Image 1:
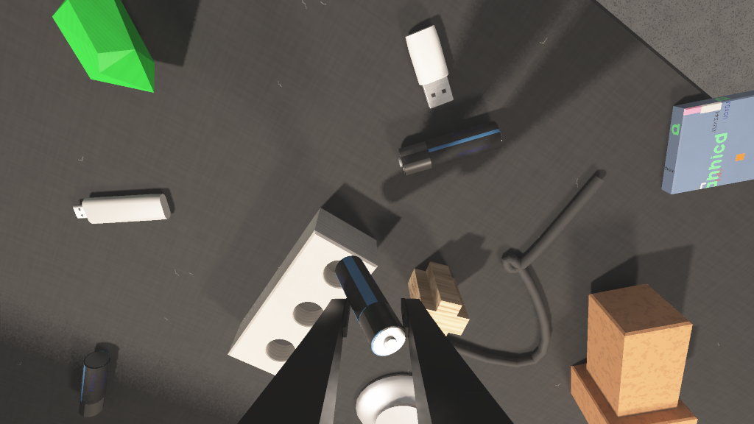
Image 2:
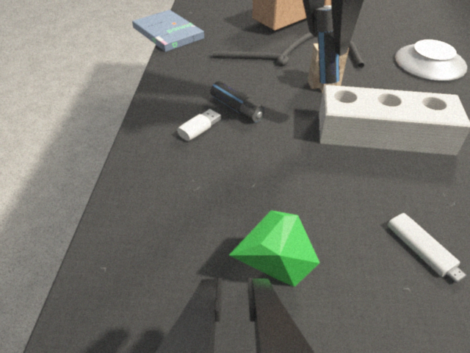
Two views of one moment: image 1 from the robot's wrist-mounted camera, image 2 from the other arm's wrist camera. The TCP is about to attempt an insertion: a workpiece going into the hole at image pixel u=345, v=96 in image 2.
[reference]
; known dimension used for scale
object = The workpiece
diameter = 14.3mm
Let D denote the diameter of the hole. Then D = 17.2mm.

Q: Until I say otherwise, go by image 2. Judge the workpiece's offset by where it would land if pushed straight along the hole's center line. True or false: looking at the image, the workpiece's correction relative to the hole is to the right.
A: True

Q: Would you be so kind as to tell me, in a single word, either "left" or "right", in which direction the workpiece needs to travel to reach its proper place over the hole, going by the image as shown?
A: right

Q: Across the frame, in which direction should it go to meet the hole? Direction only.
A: right

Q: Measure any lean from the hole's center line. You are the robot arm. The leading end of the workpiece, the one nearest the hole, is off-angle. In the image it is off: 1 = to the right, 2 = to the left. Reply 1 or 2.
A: 1

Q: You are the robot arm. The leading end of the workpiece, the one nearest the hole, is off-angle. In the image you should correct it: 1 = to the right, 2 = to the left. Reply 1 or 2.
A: 2

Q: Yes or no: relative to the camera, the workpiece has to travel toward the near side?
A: No

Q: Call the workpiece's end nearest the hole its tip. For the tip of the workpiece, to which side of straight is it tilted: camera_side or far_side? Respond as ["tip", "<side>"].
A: ["tip", "camera_side"]
